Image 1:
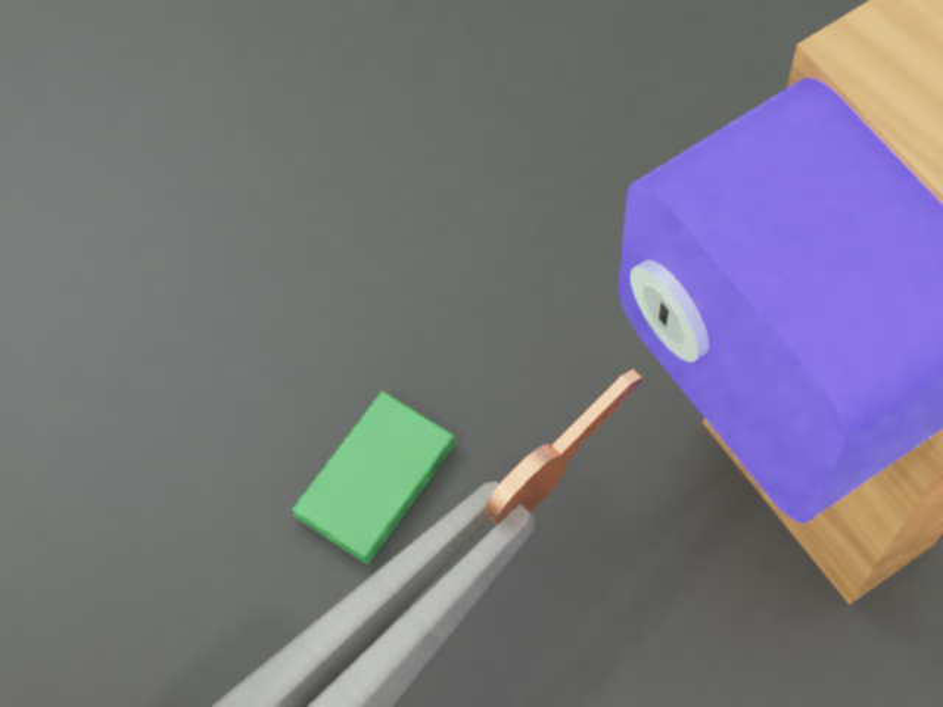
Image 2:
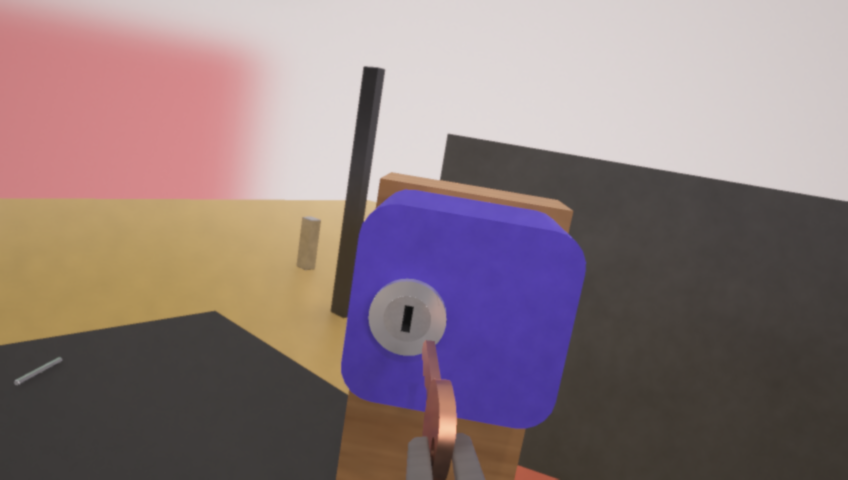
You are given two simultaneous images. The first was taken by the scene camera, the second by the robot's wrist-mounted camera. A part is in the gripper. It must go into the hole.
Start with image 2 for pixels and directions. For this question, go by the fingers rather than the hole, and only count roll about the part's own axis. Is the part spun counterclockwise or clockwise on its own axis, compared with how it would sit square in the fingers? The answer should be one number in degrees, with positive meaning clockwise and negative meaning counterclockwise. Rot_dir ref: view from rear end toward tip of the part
13
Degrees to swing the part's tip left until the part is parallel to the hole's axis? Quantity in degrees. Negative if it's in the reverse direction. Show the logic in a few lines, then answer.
Tip at (426, 346)
30 mm back along its center line: (437, 423)
If it were straight, that would be at (417, 400)
The difference has a component of 24.6 px right
At about 4.63 px/mm, that's 24.6 / 4.63 = 5.3 mm
Its rear end leans asin(5.3 / 30) = 10° that way, so its tip points left
Final answer: -10
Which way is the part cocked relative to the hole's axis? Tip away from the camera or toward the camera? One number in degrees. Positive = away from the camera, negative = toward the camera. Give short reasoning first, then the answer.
Tip at (426, 346)
30 mm back along its center line: (437, 423)
If it were straight, that would be at (417, 400)
The difference has a component of 19.8 px away from the camera
At about 4.25 px/mm, that's 19.8 / 4.25 = 4.7 mm
Its rear end leans asin(4.7 / 30) = 9° that way, so its tip points toward the camera
Final answer: -9
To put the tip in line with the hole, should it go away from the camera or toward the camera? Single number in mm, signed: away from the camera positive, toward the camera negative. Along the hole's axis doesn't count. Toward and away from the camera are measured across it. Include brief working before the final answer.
Image 2: tip at (426, 346), hole at (407, 318)
Image 1: tip at (637, 375), hole at (663, 314)
Let g be the gap along the axis, d the offset away from image 2's camera, and s the offset to the right in image 2
s ≈ 7.1 mm
In image 2 it looks 5.6 mm out along the axis: 0.34 g + 0.94 d - 0.06 s = 5.6
In image 1 it looks 11.0 mm out along the axis: 0.95 g + 0.31 d - 0.09 s = 11.0
Solving: g = 11.5 mm, d = 2.2 mm
Final answer: -2.2
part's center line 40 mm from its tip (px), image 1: (497, 517)
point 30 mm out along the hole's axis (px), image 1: (542, 392)
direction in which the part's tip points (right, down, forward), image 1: [0.71, -0.70, 0.11]
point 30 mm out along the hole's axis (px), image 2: (394, 361)
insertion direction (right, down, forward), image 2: [0.07, -0.19, 0.98]
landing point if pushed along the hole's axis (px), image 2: (429, 331)
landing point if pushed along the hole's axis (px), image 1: (683, 345)
